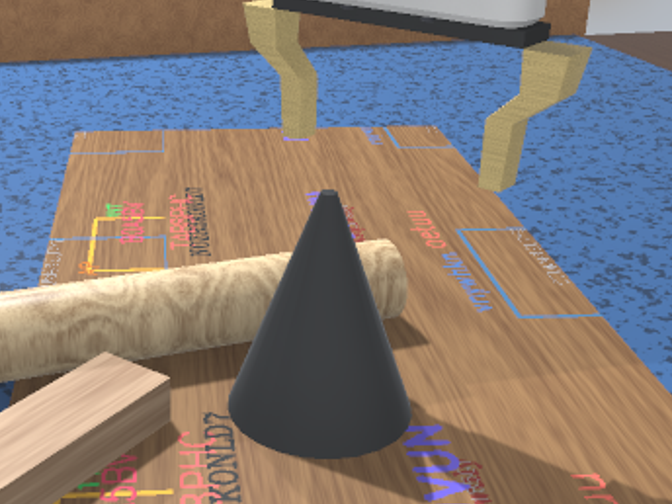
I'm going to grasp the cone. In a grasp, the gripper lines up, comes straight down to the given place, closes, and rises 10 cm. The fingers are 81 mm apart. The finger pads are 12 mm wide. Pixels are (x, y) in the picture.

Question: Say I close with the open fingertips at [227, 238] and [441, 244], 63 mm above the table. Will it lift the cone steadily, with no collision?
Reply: No.
